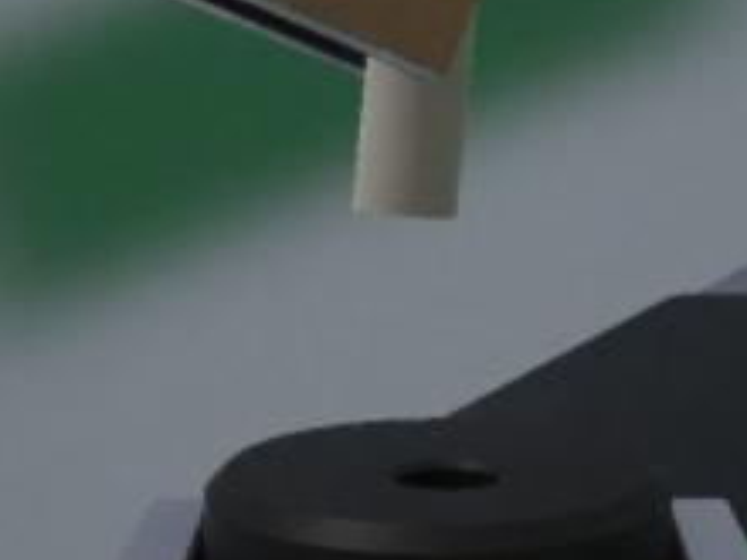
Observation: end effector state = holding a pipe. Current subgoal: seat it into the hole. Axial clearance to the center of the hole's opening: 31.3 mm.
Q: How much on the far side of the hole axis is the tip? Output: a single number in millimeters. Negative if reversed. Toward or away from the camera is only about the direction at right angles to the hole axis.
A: -2

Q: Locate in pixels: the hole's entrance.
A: (447, 474)

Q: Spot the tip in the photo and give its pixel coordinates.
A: (404, 213)

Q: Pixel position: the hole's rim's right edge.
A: (500, 473)

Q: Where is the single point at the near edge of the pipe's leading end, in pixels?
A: (404, 216)

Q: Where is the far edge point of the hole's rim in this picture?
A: (446, 461)

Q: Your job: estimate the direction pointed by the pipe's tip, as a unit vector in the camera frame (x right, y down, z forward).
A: [-0.09, 0.99, 0.05]

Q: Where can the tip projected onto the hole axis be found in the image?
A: (447, 212)

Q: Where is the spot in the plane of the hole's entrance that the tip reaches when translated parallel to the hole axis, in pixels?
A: (405, 477)

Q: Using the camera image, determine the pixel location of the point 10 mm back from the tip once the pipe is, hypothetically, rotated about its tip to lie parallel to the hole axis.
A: (404, 127)
